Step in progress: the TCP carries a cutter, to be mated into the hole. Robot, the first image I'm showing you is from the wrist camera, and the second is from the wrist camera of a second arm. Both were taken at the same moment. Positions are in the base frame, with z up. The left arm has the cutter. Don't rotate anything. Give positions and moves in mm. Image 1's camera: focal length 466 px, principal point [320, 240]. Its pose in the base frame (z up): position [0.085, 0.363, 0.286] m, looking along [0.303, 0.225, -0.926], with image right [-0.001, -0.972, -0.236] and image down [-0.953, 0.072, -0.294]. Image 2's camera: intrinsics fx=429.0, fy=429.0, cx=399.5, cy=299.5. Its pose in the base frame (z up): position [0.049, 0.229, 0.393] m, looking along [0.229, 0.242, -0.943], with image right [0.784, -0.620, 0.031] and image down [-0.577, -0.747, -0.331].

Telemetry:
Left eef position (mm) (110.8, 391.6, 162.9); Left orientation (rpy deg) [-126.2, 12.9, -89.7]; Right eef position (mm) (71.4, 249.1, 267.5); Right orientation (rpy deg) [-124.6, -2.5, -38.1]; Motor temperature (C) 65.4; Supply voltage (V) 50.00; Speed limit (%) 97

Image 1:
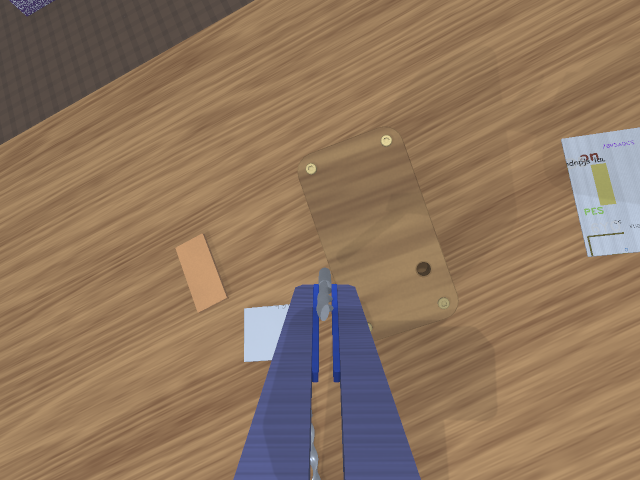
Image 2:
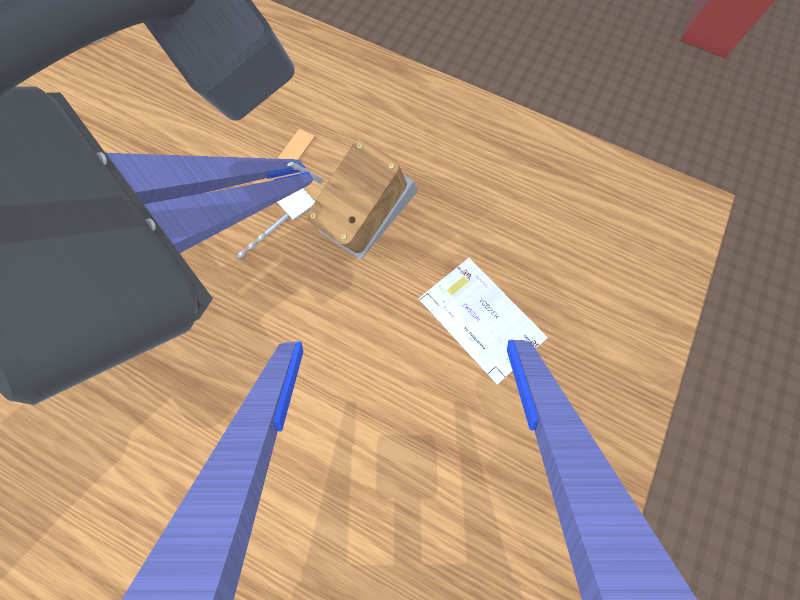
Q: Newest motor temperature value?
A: 65.4 C
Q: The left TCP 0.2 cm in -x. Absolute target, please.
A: (108.8, 391.6, 162.9)
